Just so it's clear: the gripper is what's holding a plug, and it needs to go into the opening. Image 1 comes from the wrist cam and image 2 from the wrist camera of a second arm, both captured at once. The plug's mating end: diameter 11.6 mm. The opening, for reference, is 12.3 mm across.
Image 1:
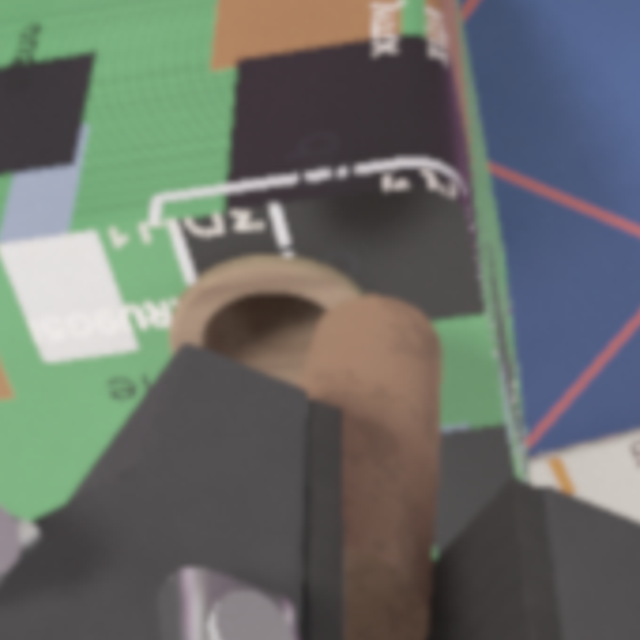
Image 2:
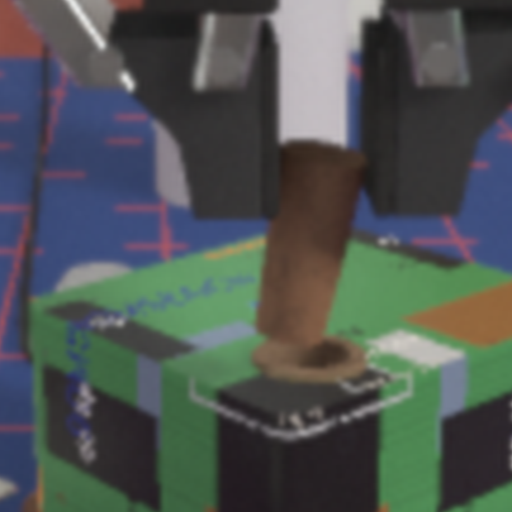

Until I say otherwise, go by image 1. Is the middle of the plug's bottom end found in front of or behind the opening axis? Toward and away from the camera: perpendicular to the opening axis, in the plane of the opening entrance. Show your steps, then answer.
Image 1: leading end at [377, 348], opening at [273, 344]
Image 2: leading end at [288, 331], opening at [310, 353]
Let g be the gap along the axis, d the offset away from image 1's camera, and s the offset to the right in image 1
s ≈ 8.4 mm
In image 1 it looks 0.0 mm out along the axis: 0.71 g + 0.7 d - 0.03 s = 0.0
In image 2 it looks 3.0 mm out along the axis: 0.93 g + 0.3 d - 0.2 s = 3.0
Solving: g = 7.3 mm, d = -7.1 mm
So: in front
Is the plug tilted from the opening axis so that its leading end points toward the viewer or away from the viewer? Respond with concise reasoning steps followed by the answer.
Leading end at [377, 348]
20 mm back along its center line: [345, 535]
If it were straight, that would be at [382, 560]
The difference has a component of 21.1 px toward the viewer
At about 9.44 px/mm, that's 21.1 / 9.44 = 2.2 mm
Its rear end leans asin(2.2 / 20) = 6° that way, so its leading end points away from the viewer
So: away
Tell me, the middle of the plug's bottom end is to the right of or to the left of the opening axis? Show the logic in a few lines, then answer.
Leading end at [377, 348], opening at [273, 344]
Gap along the axis ≈ 7.3 mm
Pushed straight in, it lands at [375, 283]
Its miss has a component of 101.4 px to the right
Scale that way ≈ 12.06 px/mm
Offset = 101.4 / 12.06 = 8.4 mm
So: right
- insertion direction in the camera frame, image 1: [0.00, -0.58, 0.82]
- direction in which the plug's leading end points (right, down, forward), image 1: [0.13, -0.48, 0.87]
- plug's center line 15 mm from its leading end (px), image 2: [308, 234]
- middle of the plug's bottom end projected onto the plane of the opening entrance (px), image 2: [288, 378]
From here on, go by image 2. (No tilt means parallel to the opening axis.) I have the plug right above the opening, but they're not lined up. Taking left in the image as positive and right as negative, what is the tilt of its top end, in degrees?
-10°
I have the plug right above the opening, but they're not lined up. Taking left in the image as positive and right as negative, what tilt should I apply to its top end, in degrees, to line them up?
10°
